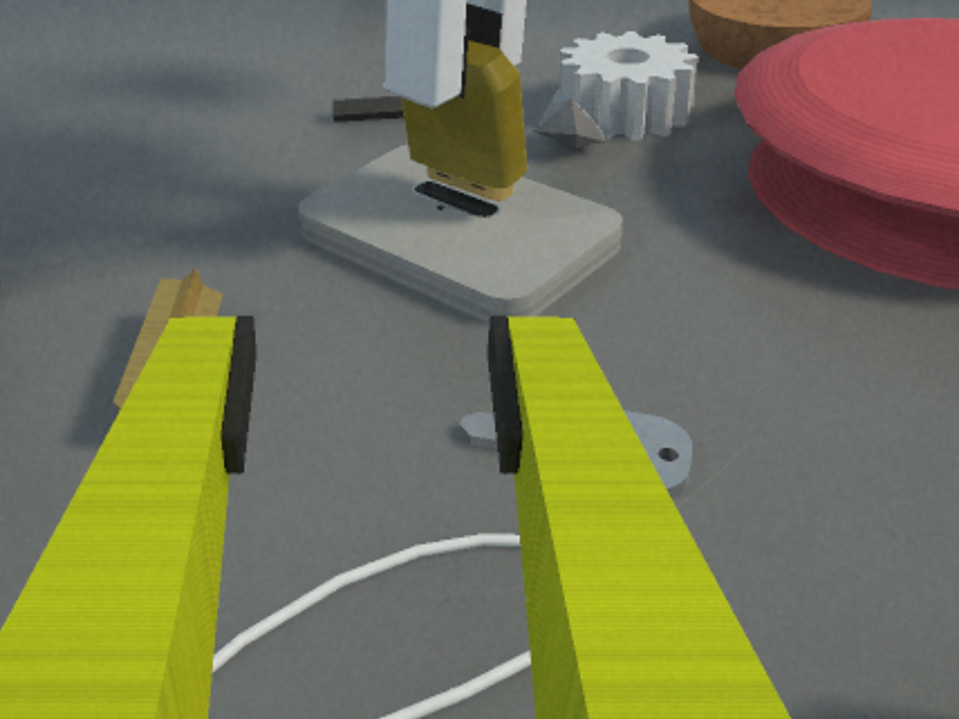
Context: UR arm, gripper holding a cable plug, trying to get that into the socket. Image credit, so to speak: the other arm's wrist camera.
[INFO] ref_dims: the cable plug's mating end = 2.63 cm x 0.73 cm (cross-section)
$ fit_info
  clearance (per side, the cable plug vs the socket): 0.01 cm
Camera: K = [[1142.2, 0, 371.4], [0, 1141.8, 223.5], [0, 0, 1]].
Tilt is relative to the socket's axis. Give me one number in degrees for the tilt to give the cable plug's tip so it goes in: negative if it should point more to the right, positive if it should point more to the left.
+5.1°

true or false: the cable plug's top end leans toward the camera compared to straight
true

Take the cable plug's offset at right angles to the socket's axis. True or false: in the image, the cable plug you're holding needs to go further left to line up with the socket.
True

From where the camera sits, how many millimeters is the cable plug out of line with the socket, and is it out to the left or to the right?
4 mm, to the right
